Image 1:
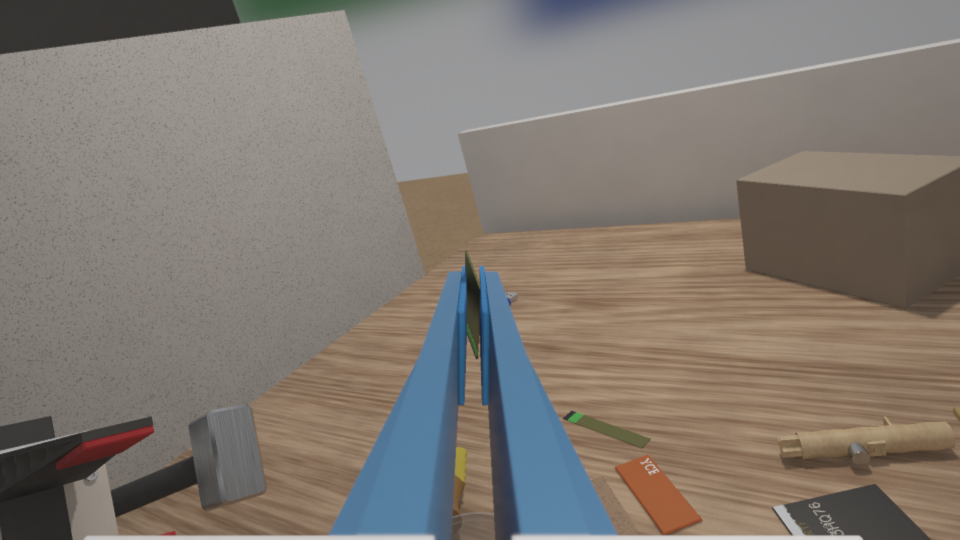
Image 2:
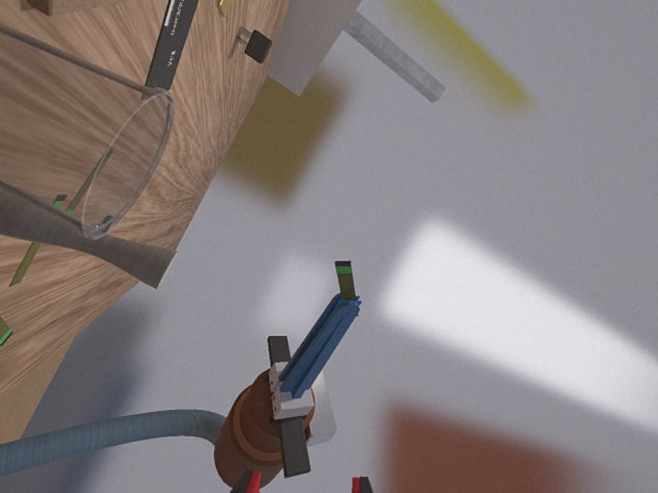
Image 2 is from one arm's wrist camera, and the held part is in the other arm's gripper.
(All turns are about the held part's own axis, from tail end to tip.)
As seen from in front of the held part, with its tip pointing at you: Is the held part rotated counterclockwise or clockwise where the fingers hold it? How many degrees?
20° clockwise

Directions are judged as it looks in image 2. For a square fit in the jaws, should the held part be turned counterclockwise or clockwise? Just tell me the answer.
Counterclockwise

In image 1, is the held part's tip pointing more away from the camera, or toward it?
Away

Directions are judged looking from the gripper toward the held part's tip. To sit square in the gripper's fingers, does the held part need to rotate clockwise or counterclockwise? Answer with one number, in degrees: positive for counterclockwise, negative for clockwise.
-20
